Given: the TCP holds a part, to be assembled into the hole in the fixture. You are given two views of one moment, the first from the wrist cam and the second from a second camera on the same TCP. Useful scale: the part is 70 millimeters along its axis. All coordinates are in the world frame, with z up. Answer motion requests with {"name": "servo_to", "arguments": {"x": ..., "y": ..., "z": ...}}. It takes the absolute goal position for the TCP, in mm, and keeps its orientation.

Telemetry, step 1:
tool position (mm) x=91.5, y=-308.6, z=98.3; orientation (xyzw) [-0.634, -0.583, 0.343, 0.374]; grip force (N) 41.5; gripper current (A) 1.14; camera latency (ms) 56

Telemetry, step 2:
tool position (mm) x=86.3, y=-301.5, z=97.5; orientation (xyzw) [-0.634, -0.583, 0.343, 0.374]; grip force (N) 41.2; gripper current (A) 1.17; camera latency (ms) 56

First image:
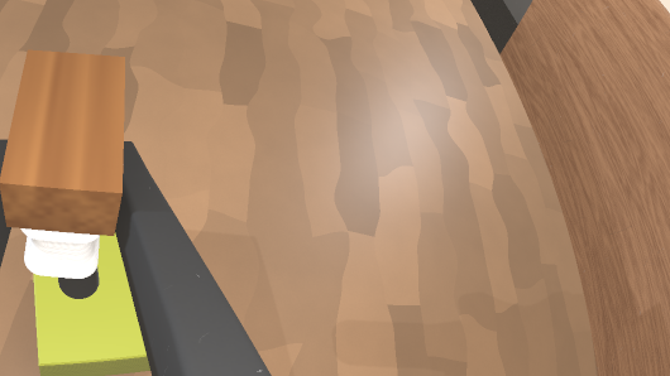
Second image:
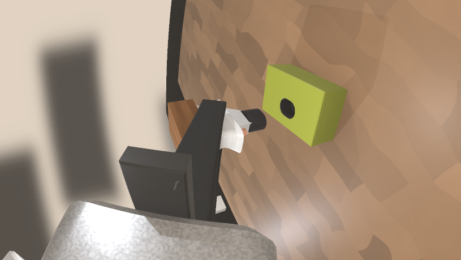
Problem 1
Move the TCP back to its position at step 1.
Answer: {"name": "servo_to", "arguments": {"x": 91.5, "y": -308.6, "z": 98.3}}
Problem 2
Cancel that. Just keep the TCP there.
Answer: {"name": "servo_to", "arguments": {"x": 86.3, "y": -301.5, "z": 97.5}}
